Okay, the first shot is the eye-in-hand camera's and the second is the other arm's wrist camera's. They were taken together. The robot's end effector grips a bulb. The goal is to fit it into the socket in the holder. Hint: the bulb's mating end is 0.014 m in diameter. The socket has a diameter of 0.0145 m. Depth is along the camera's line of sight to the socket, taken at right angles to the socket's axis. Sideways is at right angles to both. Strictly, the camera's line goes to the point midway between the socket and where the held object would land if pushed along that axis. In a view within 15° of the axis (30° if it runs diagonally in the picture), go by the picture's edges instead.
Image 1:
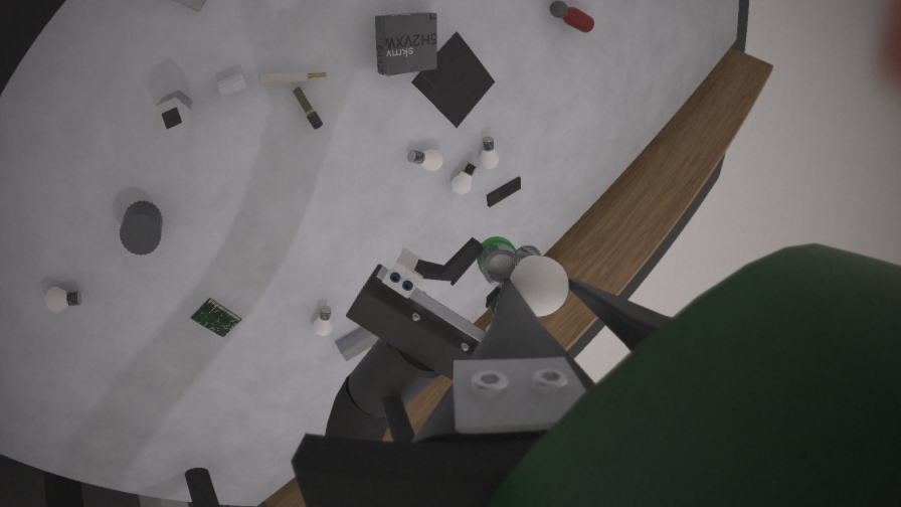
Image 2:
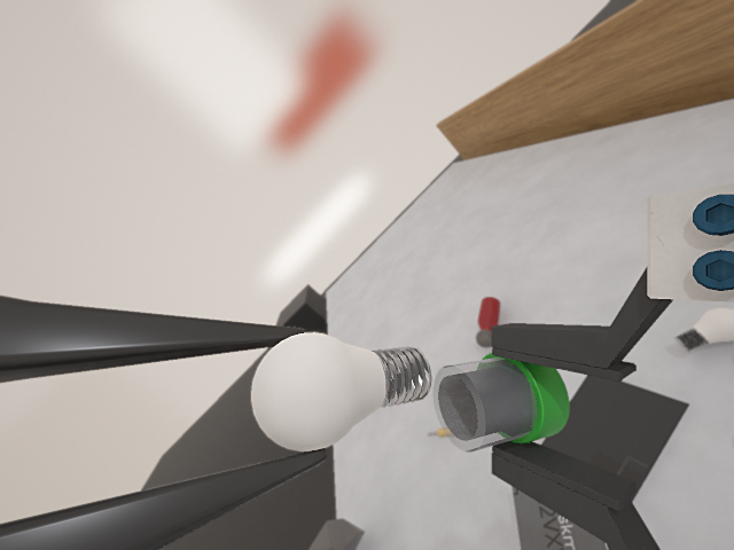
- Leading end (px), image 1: (527, 257)
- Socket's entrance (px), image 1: (502, 268)
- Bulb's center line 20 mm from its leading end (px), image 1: (534, 276)
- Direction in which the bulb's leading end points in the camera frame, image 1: [0.03, -0.38, 0.92]
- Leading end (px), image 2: (415, 372)
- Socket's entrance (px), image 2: (456, 407)
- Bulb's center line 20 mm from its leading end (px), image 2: (348, 382)
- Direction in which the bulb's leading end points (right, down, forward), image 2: [0.86, 0.03, 0.51]
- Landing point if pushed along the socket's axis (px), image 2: (427, 370)
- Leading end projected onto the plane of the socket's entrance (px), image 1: (525, 255)
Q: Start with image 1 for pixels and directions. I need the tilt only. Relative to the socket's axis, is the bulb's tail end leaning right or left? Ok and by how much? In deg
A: 6° left
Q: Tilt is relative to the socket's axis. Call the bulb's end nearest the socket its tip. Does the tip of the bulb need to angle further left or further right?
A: Further left
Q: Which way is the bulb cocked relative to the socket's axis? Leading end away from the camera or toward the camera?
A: Toward
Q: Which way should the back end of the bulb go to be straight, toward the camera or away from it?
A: Toward the camera, by 6°.
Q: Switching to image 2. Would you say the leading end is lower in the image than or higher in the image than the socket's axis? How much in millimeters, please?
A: 9.7 mm higher
